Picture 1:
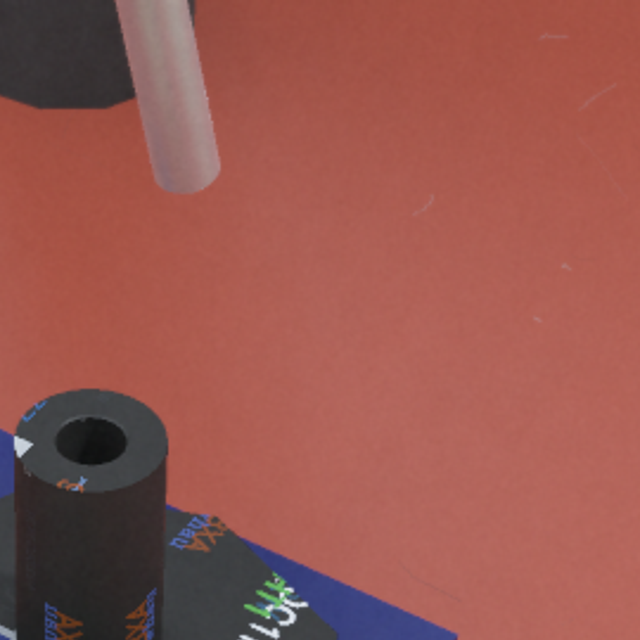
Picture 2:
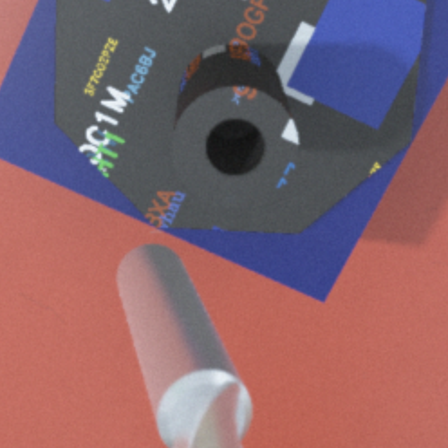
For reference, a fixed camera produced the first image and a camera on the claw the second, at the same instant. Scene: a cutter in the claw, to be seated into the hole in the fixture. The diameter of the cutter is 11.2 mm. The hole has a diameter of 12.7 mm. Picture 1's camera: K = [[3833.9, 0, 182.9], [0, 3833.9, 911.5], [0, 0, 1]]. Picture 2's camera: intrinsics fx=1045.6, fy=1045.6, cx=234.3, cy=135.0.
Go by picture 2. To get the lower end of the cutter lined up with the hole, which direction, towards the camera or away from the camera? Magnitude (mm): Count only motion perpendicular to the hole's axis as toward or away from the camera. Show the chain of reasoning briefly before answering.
Picture 2: leading end at (150, 274), hole at (235, 148)
Picture 1: leading end at (188, 175), hole at (91, 439)
Let g be the gap along the axis, d the offset away from picture 2's camera, and s the offset to the right in picture 2
s ≈ -14.9 mm
In picture 2 it looks 19.6 mm out along the axis: 0.28 g + 0.95 d + 0.11 s = 19.6
In picture 1 it looks 44.0 mm out along the axis: 0.75 g + 0.66 d + 0.11 s = 44.0
Solving: g = 55.6 mm, d = 6.0 mm
Answer: Towards, 6.0 mm

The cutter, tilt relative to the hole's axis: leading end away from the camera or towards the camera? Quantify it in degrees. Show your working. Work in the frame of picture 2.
Leading end at (150, 274)
50 mm back along its center line: (201, 406)
If it were straight, that would be at (126, 441)
The difference has a component of 32.5 px towards the camera
At about 7.51 px/mm, that's 32.5 / 7.51 = 4.3 mm
Its back end leans asin(4.3 / 50) = 5° that way, so its leading end points away from the camera
Answer: Away, 5°

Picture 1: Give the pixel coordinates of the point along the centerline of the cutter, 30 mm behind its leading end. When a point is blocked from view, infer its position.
(158, 34)

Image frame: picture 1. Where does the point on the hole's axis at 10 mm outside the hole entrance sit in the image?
(91, 396)

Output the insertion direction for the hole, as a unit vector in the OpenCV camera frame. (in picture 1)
[-0.03, 0.66, 0.75]

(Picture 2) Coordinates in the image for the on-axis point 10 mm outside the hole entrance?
(236, 161)

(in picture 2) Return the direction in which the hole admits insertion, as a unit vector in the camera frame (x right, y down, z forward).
[-0.02, -0.27, 0.96]

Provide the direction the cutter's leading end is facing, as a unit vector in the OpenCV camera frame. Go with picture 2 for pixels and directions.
[-0.20, -0.19, 0.96]

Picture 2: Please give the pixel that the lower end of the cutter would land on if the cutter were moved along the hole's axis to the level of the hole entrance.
(164, 172)

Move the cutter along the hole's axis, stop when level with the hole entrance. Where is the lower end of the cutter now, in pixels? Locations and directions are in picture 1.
(179, 427)

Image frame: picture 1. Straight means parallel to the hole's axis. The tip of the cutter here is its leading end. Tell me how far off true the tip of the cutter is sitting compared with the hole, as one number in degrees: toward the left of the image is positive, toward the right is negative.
-11°

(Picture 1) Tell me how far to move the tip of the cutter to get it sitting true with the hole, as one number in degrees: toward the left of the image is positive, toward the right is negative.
11°

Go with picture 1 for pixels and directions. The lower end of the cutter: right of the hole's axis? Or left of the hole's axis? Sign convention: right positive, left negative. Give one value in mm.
15.6
